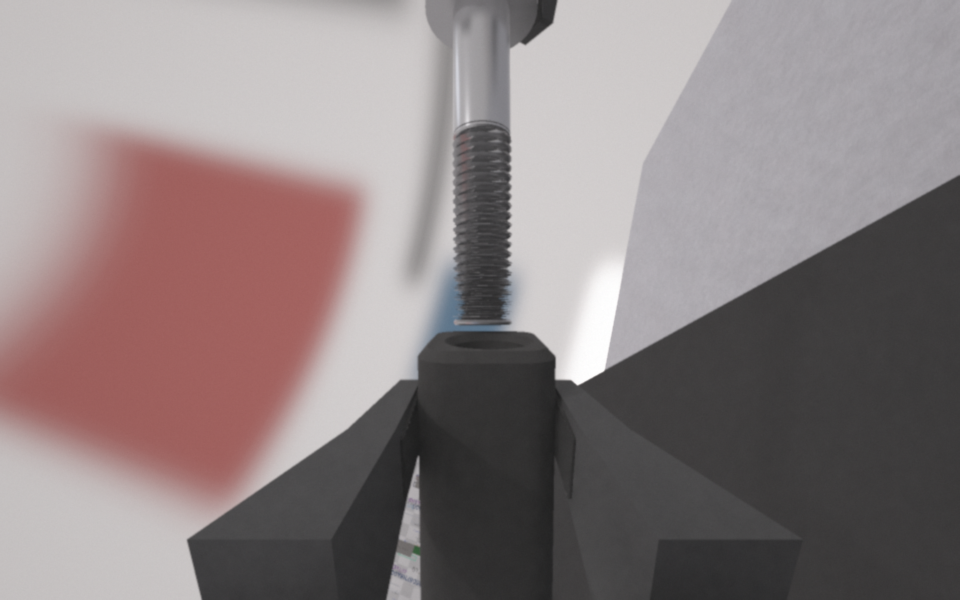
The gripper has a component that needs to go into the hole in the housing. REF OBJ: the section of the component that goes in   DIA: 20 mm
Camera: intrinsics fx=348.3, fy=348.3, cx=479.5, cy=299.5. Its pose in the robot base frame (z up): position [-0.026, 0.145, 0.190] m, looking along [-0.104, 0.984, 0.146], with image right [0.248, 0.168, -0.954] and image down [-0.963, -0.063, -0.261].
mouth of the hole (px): (488, 340)
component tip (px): (482, 324)
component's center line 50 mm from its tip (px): (482, 175)
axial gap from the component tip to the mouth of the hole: 0.19 cm
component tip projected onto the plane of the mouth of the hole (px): (482, 330)
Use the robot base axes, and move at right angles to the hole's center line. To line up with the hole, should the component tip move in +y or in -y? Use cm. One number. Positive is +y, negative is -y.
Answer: -1.78
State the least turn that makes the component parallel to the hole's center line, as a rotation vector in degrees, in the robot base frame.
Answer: [2, 1, -6]
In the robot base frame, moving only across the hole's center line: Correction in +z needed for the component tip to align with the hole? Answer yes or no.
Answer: no
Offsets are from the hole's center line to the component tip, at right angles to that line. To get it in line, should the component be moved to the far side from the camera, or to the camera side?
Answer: To the camera side, 18.3 mm.
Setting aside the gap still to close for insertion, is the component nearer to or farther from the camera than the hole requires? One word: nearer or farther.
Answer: farther
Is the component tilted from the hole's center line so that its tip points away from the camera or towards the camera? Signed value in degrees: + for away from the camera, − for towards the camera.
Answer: -6.2
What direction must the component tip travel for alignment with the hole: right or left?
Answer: right
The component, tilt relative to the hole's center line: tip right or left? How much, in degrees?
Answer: right, 0.4°
